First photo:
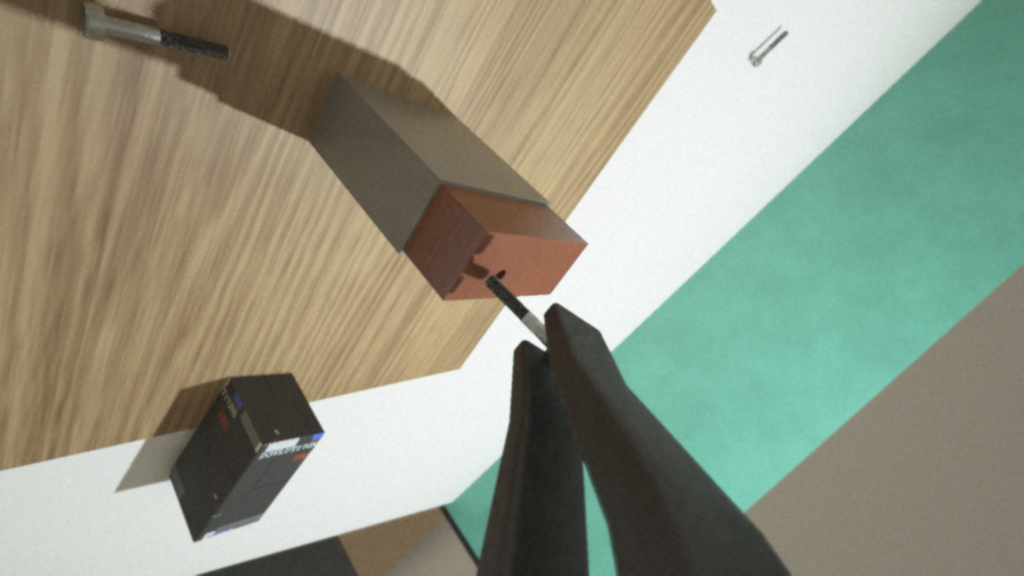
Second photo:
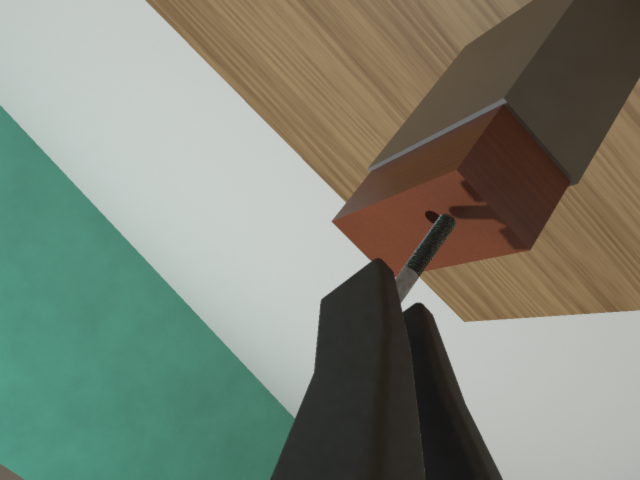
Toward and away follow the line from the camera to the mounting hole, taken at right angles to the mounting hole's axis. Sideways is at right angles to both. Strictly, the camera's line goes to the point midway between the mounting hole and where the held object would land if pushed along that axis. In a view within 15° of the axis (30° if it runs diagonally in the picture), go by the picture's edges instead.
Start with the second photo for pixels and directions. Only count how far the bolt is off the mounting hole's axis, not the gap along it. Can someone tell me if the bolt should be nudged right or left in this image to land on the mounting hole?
It should be nudged left.
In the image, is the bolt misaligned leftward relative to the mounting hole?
No
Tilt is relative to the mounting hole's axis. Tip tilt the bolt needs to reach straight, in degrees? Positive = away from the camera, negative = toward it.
+4°
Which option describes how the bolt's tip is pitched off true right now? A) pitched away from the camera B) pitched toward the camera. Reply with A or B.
B
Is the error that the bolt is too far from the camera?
No
